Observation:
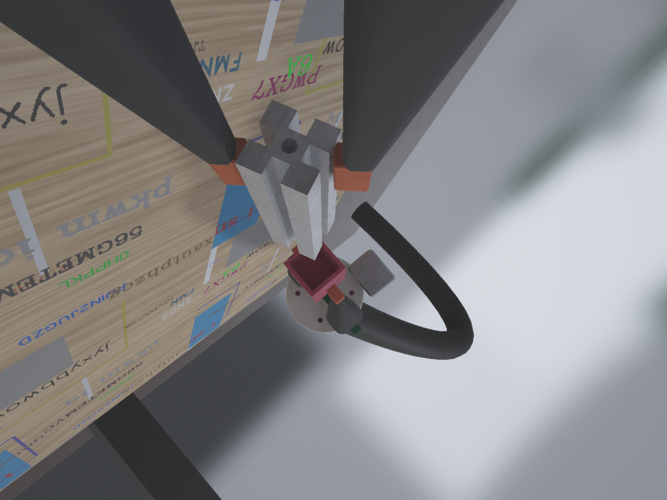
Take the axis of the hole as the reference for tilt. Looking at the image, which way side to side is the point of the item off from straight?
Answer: Left
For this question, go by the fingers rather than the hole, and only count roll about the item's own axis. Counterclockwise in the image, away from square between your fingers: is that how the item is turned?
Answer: No
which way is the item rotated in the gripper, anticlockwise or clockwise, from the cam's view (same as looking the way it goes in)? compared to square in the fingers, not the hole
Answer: clockwise
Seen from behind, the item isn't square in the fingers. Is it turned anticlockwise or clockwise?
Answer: clockwise
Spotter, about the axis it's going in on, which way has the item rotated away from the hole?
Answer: Counterclockwise
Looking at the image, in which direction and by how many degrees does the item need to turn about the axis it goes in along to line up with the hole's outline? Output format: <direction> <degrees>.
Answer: clockwise 24
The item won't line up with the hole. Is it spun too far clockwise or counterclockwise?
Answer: It's spun 24° too far counterclockwise.
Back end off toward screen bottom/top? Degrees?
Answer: Toward screen top, 2°
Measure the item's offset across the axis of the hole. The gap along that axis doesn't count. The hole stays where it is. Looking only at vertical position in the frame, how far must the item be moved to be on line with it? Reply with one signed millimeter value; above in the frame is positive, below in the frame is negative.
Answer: -5.3 mm
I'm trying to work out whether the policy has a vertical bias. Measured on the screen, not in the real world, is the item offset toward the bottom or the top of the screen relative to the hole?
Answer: Top
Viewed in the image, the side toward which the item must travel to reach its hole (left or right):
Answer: Right
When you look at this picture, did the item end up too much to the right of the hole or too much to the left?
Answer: left
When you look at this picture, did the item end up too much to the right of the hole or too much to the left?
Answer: left
